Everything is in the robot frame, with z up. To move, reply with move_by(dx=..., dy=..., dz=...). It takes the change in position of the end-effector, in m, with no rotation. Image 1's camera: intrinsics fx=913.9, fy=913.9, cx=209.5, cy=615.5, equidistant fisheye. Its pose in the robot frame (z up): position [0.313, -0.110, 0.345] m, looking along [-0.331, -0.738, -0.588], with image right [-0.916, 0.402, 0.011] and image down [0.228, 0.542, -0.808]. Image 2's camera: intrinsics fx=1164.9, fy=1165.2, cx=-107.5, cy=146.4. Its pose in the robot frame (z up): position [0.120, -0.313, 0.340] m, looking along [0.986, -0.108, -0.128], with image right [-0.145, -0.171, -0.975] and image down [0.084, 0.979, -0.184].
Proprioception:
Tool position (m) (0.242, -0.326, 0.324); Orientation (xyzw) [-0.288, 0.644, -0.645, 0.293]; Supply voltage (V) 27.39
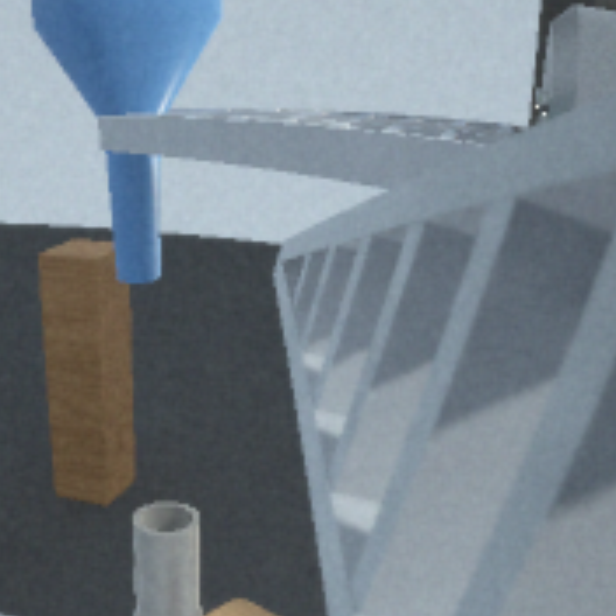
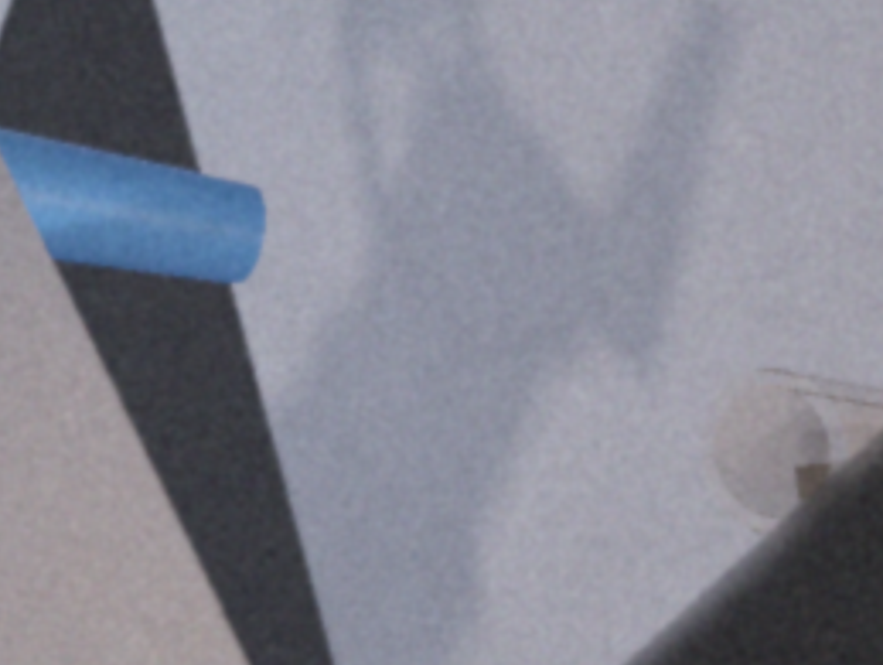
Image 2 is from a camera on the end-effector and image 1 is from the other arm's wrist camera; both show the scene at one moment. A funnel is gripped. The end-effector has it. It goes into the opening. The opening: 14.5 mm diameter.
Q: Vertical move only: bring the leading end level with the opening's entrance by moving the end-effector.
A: move_by(dx=0.000, dy=0.000, dz=-0.064)
